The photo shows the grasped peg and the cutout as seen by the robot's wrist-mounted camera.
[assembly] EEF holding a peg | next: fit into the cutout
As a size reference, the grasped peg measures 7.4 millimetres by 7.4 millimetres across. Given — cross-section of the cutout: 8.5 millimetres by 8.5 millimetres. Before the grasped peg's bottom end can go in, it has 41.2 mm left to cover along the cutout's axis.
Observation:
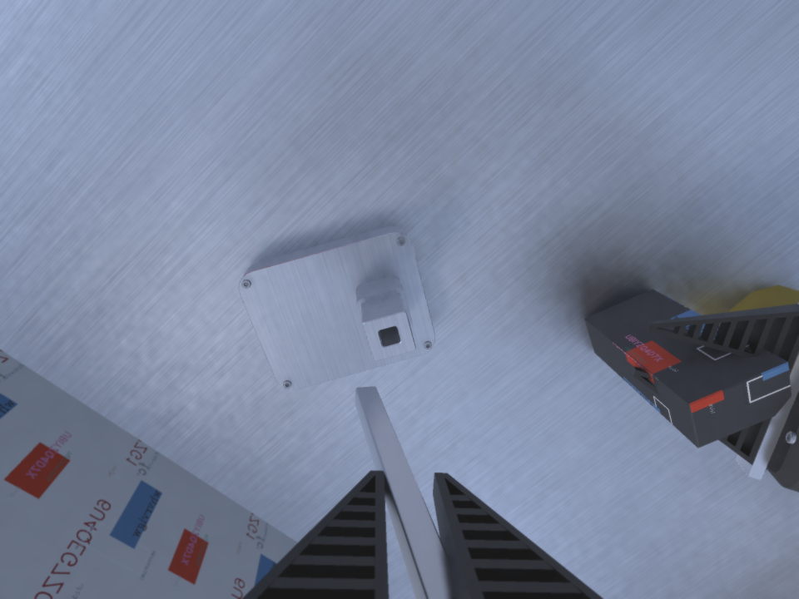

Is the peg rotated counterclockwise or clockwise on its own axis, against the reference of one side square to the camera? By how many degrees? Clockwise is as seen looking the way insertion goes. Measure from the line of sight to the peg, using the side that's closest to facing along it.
19.7 deg clockwise

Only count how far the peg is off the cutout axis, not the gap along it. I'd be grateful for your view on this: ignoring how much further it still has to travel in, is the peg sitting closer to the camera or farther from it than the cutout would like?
farther

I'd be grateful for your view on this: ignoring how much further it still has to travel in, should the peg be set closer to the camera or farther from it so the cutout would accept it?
closer

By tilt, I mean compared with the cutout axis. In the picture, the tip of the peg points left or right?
left

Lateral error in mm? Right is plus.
-12.5 mm

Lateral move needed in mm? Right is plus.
12.5 mm

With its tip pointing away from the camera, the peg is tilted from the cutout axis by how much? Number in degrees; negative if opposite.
1.5

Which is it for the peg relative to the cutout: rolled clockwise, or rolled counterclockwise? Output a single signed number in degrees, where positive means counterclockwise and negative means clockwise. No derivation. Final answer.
-18.2

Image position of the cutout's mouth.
(389, 337)

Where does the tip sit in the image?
(365, 395)

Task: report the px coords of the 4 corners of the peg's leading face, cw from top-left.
(356, 388), (375, 386), (374, 403), (356, 404)

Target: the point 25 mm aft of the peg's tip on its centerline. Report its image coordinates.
(380, 436)

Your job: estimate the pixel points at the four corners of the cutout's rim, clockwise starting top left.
(378, 331), (396, 326), (401, 342), (383, 347)

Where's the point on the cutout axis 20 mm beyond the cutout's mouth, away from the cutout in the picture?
(394, 358)

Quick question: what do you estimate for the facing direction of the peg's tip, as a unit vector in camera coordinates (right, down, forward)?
[-0.26, -0.31, 0.92]

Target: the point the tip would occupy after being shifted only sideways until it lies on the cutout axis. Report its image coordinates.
(399, 387)

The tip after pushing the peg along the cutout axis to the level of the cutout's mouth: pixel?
(361, 343)
